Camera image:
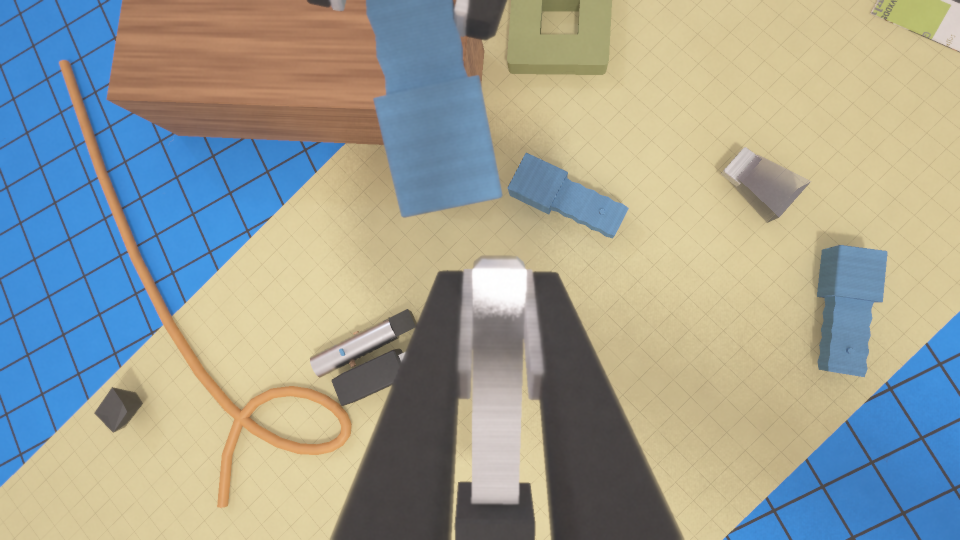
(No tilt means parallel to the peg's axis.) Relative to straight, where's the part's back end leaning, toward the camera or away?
It's leaning away from the camera.
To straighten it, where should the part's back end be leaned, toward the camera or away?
It should be leaned toward the camera.
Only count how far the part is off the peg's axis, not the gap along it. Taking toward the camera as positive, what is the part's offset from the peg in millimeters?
-2.6 mm
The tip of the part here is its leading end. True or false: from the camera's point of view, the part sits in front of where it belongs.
False
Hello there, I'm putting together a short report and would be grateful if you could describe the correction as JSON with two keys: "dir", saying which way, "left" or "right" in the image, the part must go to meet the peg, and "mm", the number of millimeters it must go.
{"dir": "right", "mm": 8.9}
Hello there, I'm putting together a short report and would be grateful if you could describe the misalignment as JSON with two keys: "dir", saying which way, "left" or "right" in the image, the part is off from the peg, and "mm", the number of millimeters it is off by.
{"dir": "left", "mm": 8.9}
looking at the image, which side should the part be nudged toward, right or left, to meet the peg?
right
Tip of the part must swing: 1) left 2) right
1
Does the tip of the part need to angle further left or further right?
Further left
